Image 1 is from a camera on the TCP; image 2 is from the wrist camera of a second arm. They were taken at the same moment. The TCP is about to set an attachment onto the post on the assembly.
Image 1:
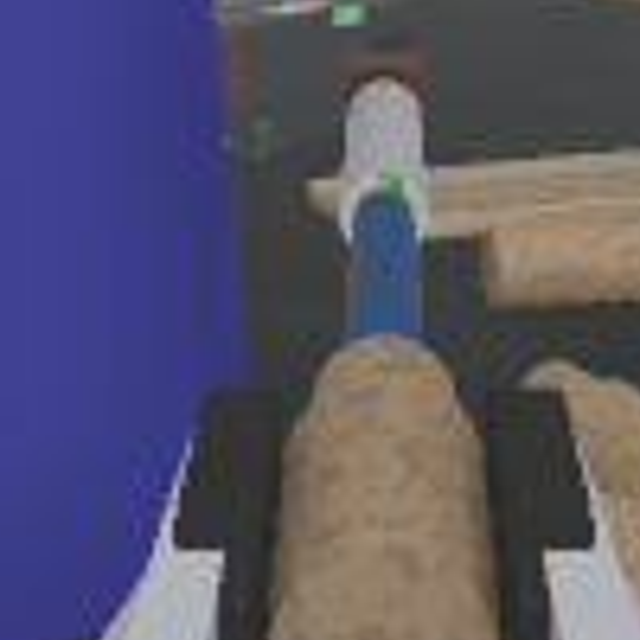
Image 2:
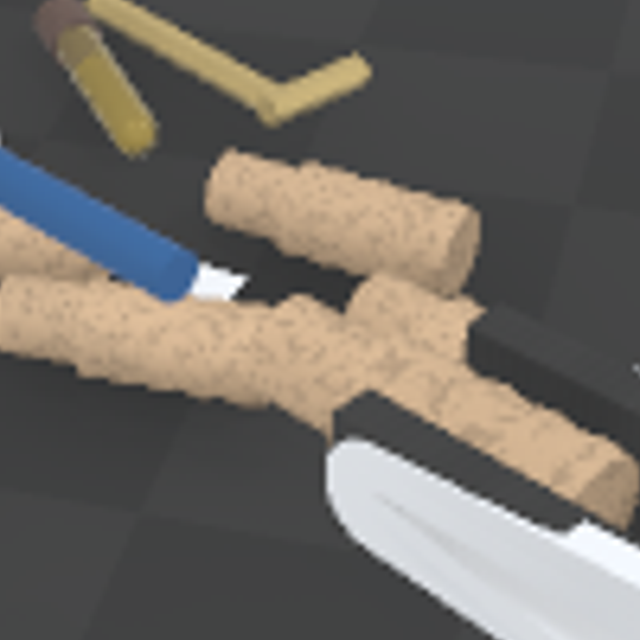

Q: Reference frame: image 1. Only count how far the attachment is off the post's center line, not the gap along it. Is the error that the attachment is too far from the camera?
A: Yes
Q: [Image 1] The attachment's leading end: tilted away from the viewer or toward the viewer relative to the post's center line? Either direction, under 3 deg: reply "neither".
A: neither
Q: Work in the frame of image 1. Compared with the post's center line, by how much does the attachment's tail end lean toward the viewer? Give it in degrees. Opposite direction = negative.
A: 0
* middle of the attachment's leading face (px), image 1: [383, 404]
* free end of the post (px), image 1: [383, 326]
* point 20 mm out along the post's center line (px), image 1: [383, 390]
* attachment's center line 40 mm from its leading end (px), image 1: [383, 580]
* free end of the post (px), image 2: [178, 278]
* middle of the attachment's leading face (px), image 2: [281, 344]
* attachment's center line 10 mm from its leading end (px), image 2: [336, 375]
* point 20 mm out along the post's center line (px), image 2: [282, 336]
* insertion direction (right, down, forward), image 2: [-0.66, -0.48, 0.58]
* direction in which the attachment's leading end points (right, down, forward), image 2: [-0.66, -0.48, 0.58]
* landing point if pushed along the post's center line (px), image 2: [178, 286]
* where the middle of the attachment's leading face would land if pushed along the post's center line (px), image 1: [383, 339]
